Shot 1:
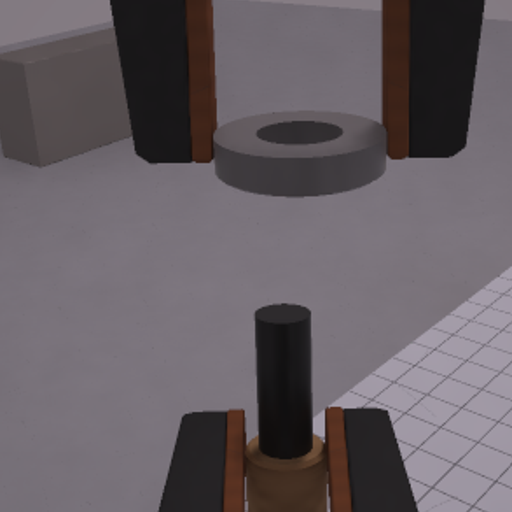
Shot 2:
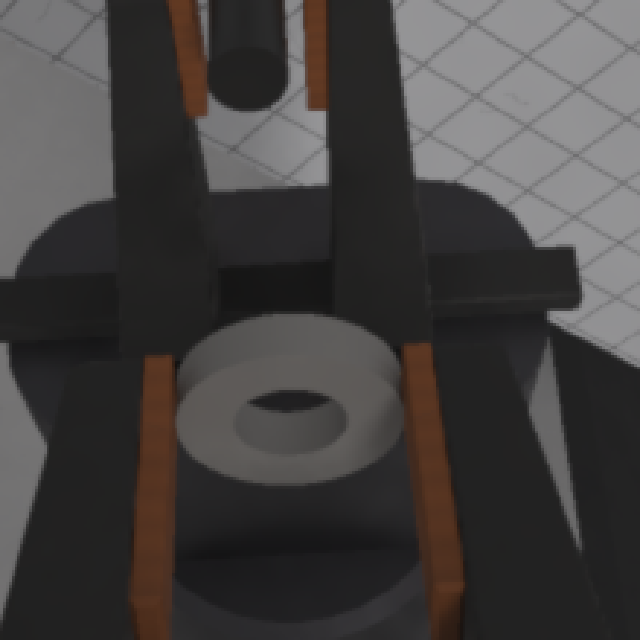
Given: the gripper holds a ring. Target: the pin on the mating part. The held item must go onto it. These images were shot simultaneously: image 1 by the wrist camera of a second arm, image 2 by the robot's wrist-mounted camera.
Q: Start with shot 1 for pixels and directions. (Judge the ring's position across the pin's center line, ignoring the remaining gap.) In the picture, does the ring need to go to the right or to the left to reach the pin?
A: It needs to go to the left.
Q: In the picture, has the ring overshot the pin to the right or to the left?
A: It has overshot to the right.
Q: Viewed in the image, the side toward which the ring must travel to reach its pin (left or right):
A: Left
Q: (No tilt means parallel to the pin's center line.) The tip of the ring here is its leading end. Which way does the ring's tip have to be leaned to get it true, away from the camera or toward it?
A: Toward
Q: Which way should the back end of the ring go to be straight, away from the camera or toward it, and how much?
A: Away from the camera, 7 degrees.
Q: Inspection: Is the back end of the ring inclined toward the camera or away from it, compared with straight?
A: The back end is inclined 7° toward the camera.
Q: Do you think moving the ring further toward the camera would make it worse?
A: Yes
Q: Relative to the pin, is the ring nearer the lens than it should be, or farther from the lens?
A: Nearer
